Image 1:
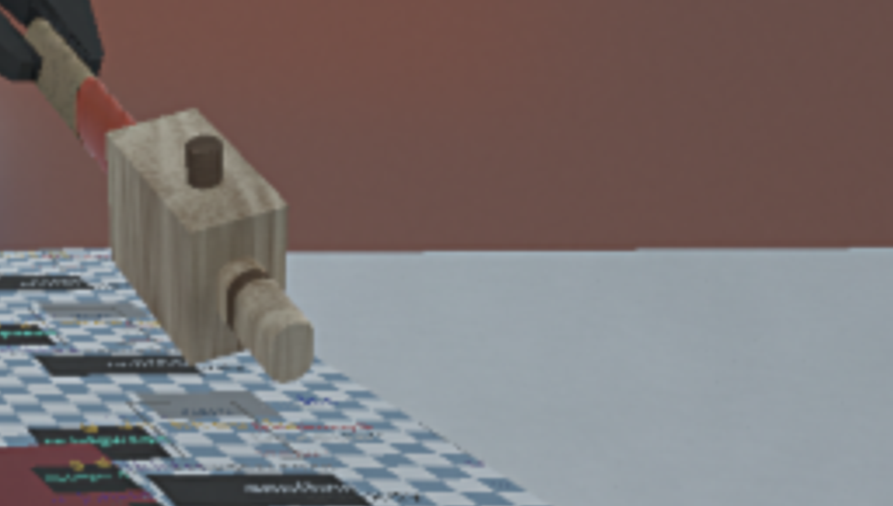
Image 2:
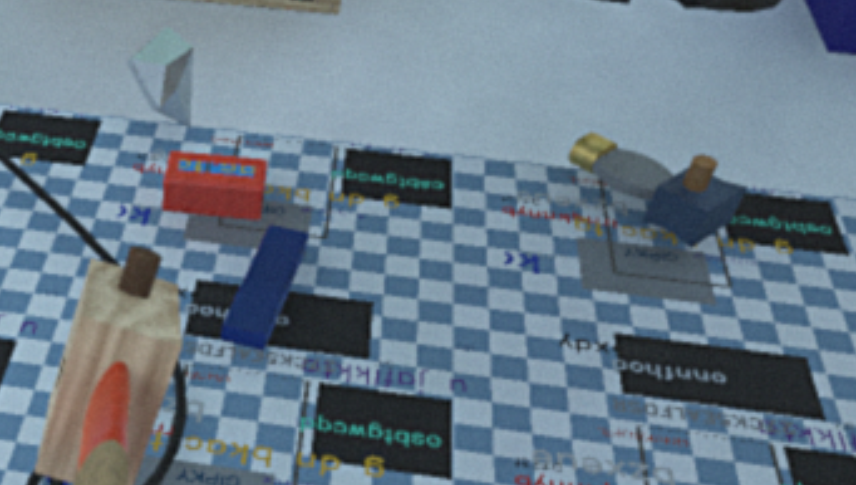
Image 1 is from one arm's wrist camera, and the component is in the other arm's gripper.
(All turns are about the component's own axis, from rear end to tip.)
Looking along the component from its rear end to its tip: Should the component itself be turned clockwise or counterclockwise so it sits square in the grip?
counterclockwise
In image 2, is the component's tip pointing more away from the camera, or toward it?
away
